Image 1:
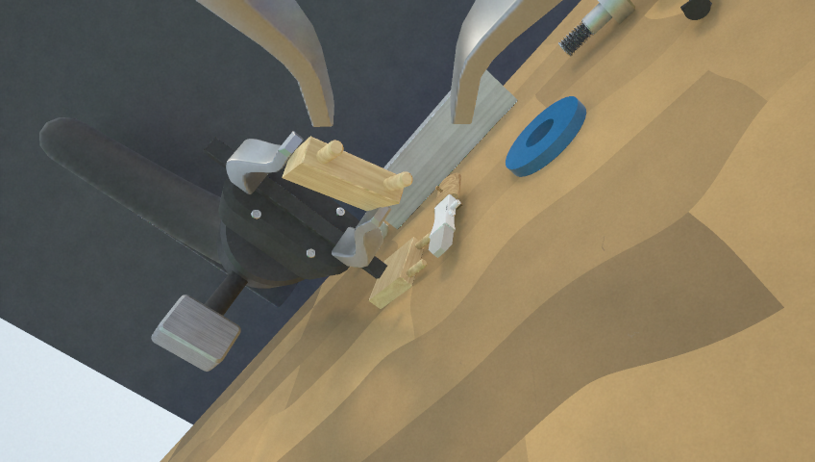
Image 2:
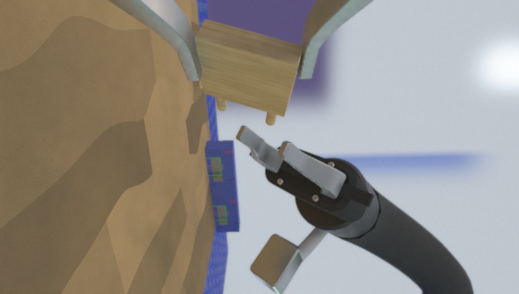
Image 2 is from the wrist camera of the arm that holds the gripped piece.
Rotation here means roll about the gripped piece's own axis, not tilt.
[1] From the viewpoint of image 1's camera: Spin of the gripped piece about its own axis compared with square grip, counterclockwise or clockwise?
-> Counterclockwise
